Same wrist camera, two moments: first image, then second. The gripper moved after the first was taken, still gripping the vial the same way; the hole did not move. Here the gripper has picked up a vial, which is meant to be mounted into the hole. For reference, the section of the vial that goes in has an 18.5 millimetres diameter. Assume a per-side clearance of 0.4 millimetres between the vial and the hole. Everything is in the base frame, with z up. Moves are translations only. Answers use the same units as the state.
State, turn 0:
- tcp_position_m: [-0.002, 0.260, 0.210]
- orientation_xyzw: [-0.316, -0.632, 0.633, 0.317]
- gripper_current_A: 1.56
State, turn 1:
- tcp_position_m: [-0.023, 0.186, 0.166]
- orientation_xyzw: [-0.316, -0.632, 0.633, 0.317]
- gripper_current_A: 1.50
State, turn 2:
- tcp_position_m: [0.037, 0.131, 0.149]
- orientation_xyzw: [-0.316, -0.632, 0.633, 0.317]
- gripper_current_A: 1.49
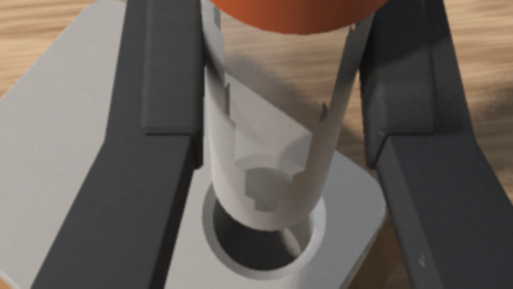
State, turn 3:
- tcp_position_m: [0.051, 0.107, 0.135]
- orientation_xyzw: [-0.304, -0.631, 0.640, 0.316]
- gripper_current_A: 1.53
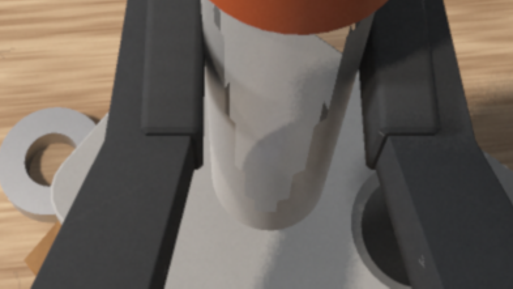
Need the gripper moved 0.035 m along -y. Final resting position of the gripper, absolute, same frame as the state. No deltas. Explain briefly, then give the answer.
Now at [0.051, 0.107, 0.135]
Move by [0.000, -0.035, 0.000]
x: 0.051 + 0.000 = 0.051
y: 0.107 - 0.035 = 0.072
z: 0.135 + 0.000 = 0.135
So: [0.051, 0.072, 0.135]

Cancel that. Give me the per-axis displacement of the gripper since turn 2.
[0.014, -0.024, -0.014]
